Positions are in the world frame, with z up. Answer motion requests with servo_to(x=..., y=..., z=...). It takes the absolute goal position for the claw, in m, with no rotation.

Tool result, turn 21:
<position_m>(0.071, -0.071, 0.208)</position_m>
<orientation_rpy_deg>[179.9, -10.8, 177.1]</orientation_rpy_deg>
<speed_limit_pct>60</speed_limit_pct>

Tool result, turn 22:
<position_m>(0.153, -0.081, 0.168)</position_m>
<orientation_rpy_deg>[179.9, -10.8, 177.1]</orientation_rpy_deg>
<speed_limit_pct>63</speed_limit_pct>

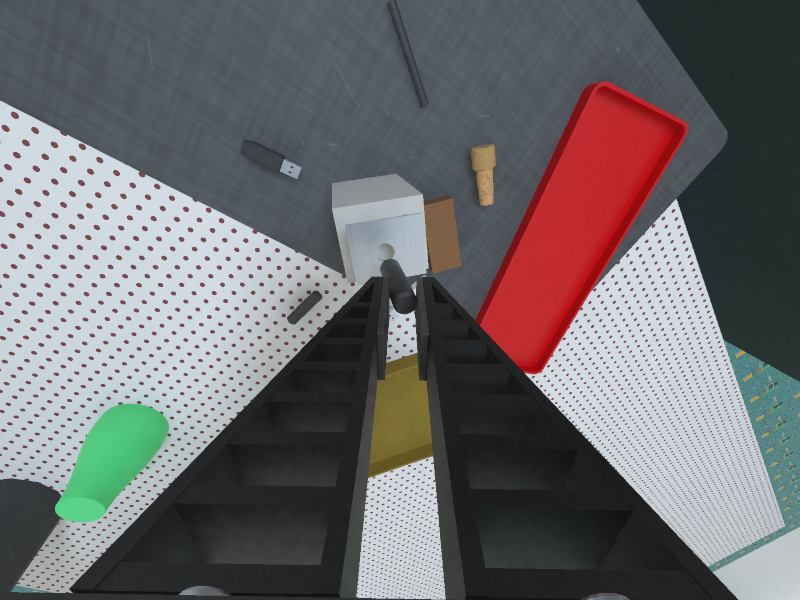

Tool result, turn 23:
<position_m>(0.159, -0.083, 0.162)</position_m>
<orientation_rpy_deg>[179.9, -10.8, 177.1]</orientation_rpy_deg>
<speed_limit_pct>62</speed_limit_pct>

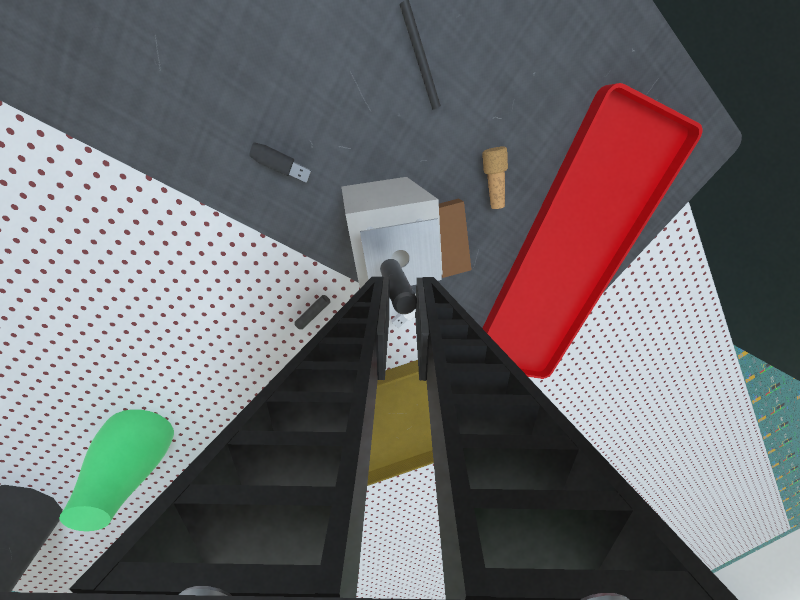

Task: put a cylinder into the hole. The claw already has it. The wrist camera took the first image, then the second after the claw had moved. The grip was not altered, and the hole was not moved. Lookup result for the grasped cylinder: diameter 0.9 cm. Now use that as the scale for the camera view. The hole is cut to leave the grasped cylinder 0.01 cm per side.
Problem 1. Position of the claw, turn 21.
(0.071, -0.071, 0.208)
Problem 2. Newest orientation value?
[179.9, -10.8, 177.1]
